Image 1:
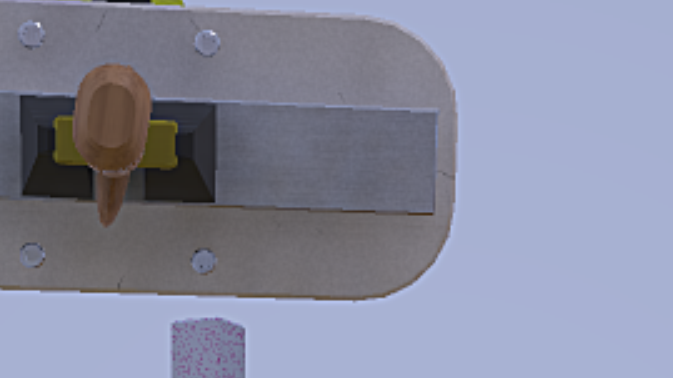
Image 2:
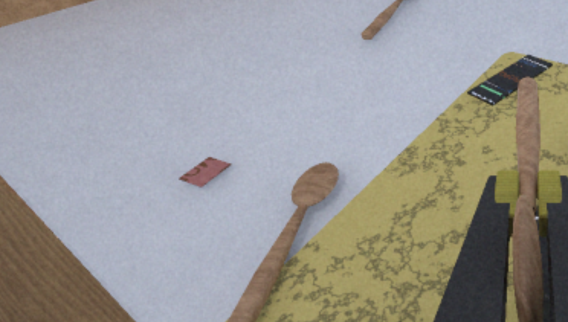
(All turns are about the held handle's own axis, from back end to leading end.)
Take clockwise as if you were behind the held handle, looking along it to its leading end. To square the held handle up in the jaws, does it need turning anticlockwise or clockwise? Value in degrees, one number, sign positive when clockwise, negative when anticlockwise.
+8
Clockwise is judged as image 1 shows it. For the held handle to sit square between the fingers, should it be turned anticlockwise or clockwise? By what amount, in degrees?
8 degrees anticlockwise
